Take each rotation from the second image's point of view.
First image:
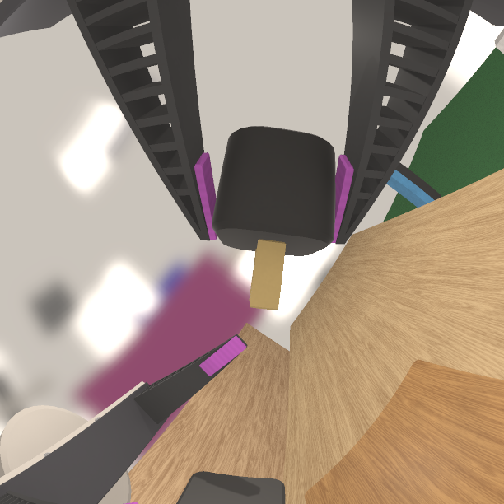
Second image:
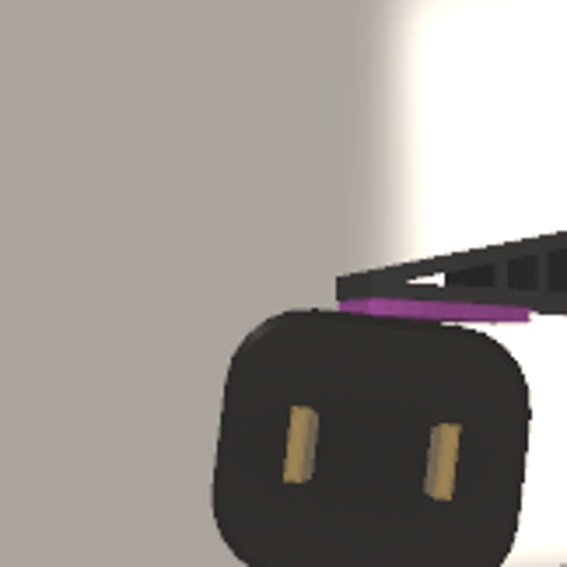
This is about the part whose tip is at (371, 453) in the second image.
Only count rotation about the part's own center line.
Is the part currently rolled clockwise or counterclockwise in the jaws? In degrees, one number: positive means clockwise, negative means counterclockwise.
6.0
